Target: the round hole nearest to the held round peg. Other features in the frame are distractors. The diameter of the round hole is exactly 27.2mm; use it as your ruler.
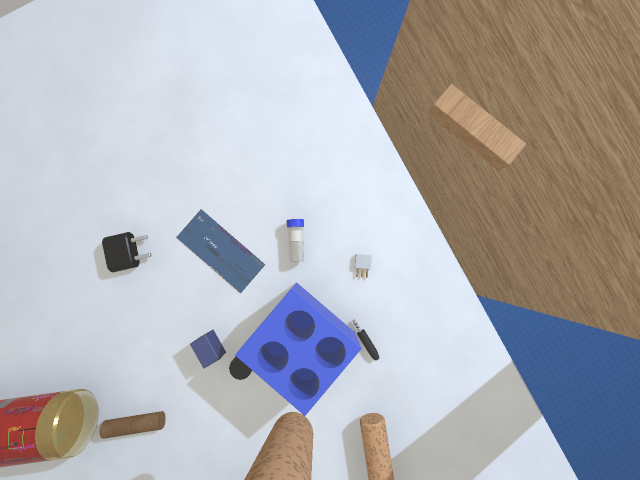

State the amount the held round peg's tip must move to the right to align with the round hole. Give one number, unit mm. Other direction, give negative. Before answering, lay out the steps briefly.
Leading end at (292, 434), round hole at (303, 383)
Gap along the axis ≈ 84.6 mm
Pushed straight in, it lands at (301, 380)
Its miss has a component of 3.3 px to the left
Scale that way ≈ 1.15 px/mm
Offset = 3.3 / 1.15 = 2.9 mm
So: 2.9
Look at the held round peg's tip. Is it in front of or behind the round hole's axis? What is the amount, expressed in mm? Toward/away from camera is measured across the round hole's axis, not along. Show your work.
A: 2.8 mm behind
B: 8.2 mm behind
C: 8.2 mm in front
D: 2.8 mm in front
Leading end at (292, 434), round hole at (303, 383)
Gap along the axis ≈ 84.6 mm
Pushed straight in, it lands at (301, 380)
Its miss has a component of 3.3 px toward the viewer
Scale that way ≈ 1.17 px/mm
Offset = 3.3 / 1.17 = 2.8 mm
So: D
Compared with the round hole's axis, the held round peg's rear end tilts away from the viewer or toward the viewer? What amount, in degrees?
Toward, 16°
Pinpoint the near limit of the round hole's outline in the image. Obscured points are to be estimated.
(306, 368)
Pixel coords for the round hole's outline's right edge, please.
(319, 386)
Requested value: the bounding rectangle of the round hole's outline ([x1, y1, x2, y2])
[288, 368, 319, 399]
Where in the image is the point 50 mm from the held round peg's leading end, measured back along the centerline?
(285, 461)
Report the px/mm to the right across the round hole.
1.1
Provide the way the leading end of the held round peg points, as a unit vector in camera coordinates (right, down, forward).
[-0.01, 0.31, 0.95]
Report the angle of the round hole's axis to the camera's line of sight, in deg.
22°
